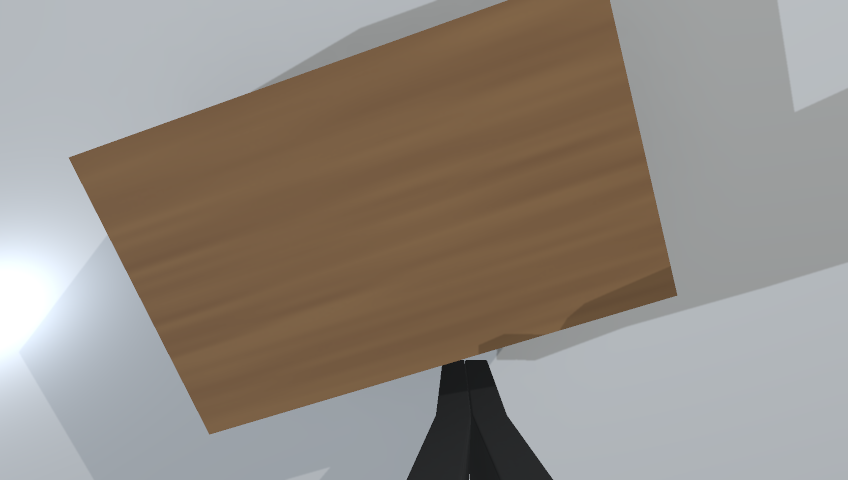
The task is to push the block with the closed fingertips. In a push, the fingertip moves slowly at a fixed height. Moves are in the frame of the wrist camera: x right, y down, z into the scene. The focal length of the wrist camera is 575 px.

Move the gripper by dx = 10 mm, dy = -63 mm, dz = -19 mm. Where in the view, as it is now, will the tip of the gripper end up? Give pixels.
(512, 138)

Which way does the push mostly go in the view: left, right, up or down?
up

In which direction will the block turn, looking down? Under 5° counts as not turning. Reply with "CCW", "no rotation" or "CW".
CCW
